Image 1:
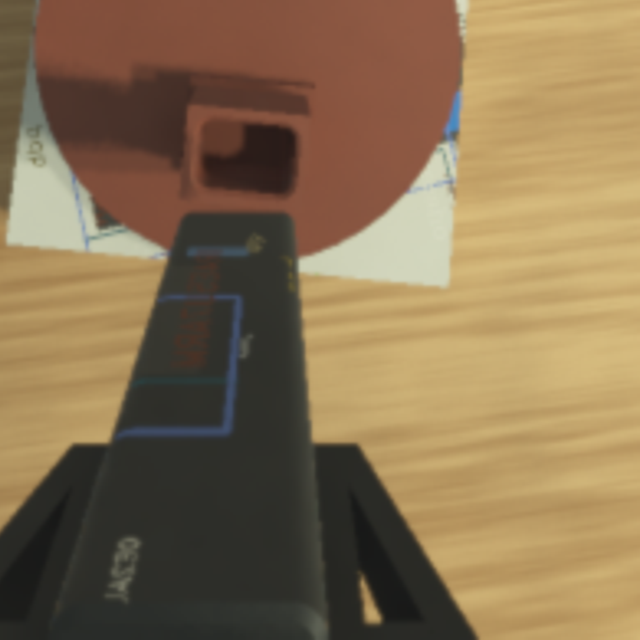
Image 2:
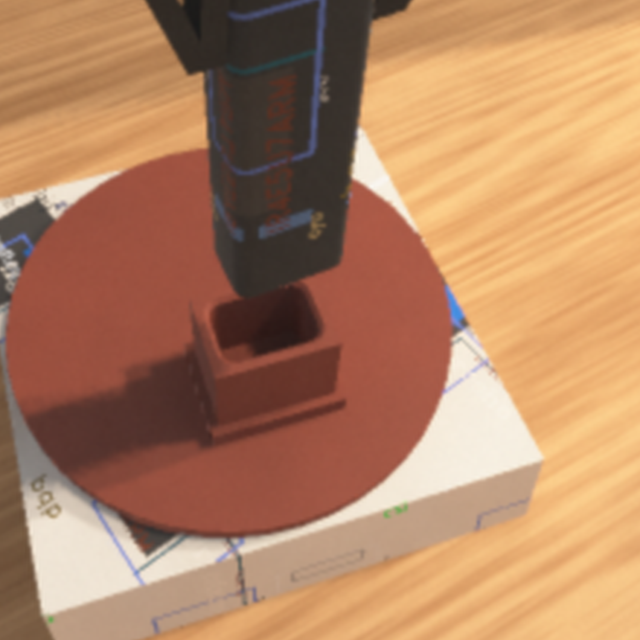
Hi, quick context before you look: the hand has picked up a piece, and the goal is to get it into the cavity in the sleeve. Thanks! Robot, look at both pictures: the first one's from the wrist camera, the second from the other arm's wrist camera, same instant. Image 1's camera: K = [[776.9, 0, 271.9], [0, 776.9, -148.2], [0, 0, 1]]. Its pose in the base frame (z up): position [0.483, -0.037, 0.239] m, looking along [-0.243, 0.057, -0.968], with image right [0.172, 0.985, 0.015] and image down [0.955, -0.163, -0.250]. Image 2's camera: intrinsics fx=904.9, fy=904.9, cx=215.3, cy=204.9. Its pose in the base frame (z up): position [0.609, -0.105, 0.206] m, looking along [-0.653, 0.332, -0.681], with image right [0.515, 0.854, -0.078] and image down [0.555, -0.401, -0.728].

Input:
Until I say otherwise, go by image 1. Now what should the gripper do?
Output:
Turn the piece 5 degrees clockwise, as seen from its back end. Move the piece 0.0066 m to the near side. Then guide it straight in.
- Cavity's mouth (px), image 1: (245, 158)
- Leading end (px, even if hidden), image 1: (237, 249)
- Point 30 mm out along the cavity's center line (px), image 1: (239, 206)
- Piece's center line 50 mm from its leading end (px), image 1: (216, 433)
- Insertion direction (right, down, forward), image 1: [0.00, 0.10, 0.99]
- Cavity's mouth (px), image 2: (263, 320)
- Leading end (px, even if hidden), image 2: (277, 255)
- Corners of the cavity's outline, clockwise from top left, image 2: (205, 305), (300, 279), (324, 335), (224, 363)
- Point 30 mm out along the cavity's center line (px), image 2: (264, 233)
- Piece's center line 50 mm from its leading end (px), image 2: (284, 36)
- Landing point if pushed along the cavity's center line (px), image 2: (275, 346)
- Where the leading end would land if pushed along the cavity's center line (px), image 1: (243, 190)

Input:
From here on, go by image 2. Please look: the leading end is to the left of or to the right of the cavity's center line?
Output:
Right

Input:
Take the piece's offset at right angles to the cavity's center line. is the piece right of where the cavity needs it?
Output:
yes
